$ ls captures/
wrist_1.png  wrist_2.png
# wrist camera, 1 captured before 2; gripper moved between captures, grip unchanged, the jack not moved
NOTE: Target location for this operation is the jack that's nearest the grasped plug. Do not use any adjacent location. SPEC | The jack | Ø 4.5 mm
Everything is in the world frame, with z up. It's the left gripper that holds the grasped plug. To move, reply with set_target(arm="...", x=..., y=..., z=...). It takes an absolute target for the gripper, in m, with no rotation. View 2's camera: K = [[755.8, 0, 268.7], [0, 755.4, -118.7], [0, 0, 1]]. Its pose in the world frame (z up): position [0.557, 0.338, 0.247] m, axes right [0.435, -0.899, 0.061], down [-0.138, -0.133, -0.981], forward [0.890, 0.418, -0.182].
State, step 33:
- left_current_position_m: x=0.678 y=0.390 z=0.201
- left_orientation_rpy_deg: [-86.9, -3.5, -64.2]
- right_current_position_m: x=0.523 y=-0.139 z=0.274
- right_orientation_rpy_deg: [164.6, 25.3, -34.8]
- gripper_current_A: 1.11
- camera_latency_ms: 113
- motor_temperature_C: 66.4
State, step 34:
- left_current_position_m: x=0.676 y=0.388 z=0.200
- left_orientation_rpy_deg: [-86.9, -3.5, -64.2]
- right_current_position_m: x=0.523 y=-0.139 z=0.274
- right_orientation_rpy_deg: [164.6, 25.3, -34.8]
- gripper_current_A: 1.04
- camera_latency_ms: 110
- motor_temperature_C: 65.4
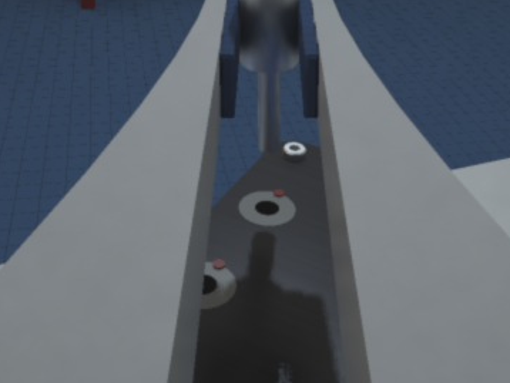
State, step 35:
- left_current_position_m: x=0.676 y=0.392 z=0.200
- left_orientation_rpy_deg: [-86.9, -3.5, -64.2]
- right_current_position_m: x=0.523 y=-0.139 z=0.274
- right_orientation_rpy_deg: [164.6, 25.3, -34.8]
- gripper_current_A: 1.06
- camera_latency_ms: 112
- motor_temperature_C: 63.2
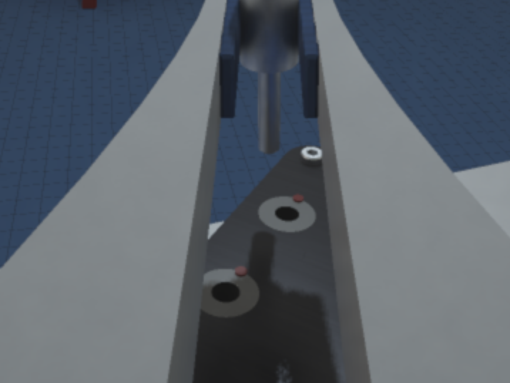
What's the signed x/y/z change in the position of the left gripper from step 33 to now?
x=-0.002 y=0.002 z=-0.001
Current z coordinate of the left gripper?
0.200 m
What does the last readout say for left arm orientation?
[-86.9, -3.5, -64.2]
